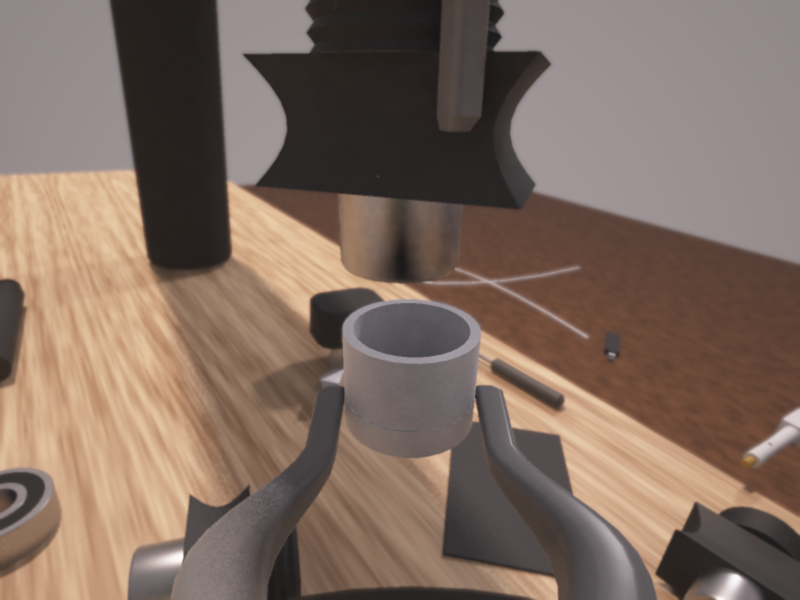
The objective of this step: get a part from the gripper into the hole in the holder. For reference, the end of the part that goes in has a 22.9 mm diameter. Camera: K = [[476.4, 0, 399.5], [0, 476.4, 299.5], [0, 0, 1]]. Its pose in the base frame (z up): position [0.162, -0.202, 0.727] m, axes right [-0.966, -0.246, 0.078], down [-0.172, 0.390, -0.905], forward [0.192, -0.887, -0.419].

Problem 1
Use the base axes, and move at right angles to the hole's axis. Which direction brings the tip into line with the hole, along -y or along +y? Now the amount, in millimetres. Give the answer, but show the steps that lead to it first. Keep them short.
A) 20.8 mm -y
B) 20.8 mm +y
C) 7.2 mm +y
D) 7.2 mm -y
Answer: Move right ≈ 2.9 mm, along [-0.97, -0.22, 0.06]
Move to the far side ≈ 6.8 mm, along [0.22, -0.97, -0.01]
y: 2.9 × -0.22 + 6.8 × -0.97 = -7.2 mm
Final answer: D
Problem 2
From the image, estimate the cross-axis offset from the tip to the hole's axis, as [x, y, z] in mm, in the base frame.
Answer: [-1.3, -7.3, 0.1]
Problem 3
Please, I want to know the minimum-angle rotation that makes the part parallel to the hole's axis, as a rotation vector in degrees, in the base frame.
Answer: [-1, 0, 0]
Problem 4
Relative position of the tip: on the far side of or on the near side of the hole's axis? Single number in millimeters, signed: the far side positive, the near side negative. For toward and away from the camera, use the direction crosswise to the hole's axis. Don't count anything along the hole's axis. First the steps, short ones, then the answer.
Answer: Tip at (399, 263), hole at (411, 327)
Gap along the axis ≈ 17.4 mm
Pushed straight in, it lands at (397, 341)
Its miss has a component of 14.8 px to the near side
Scale that way ≈ 2.18 px/mm
Offset = 14.8 / 2.18 = 6.8 mm
Final answer: -6.8
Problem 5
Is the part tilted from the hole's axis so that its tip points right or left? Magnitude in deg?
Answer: 0 degrees
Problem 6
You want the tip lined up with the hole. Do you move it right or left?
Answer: Right
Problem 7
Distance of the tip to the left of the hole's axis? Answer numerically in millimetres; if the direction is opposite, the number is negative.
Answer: 2.9
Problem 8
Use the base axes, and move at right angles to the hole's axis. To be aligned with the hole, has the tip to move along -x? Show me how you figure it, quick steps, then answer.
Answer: Move right ≈ 2.9 mm, along [-0.97, -0.22, 0.06]
Move to the far side ≈ 6.8 mm, along [0.22, -0.97, -0.01]
x: 2.9 × -0.97 + 6.8 × 0.22 = -1.3 mm
Final answer: Yes
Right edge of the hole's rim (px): (470, 328)
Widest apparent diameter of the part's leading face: 111 px
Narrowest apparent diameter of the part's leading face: 36 px
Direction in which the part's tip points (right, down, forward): [-0.02, 0.92, 0.39]
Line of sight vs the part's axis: 71 degrees
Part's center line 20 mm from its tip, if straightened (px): (401, 158)
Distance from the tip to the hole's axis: 7.4 mm
